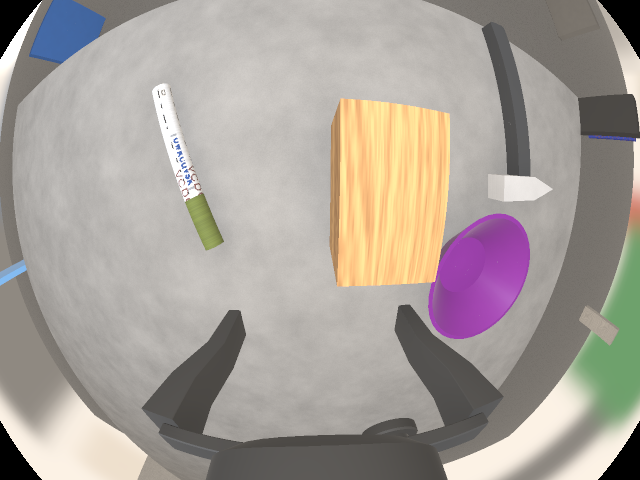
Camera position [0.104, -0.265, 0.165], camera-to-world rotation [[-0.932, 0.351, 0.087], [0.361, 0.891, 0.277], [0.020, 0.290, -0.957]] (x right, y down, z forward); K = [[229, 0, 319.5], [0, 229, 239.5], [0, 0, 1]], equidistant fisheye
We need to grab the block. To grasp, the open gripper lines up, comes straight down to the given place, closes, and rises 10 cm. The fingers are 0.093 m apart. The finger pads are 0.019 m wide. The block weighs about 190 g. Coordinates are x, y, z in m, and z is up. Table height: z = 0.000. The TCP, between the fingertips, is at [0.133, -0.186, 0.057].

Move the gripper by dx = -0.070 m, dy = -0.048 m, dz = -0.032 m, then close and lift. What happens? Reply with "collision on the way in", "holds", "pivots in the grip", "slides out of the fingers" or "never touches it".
holds

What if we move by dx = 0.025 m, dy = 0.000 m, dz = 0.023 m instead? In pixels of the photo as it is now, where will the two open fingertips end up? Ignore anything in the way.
[198, 354] and [363, 359]

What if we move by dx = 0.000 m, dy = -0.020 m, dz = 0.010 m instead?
[220, 305] and [394, 301]

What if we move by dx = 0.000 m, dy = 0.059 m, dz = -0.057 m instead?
[291, 333] and [390, 328]

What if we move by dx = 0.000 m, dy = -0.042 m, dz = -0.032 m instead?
[227, 245] and [366, 241]

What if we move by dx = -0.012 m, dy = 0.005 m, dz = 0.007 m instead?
[261, 331] and [418, 323]

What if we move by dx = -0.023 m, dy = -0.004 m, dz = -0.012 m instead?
[275, 297] and [420, 290]

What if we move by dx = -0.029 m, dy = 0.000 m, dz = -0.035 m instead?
[291, 282] and [417, 276]

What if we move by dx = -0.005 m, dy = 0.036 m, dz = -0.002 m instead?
[276, 358] and [410, 350]
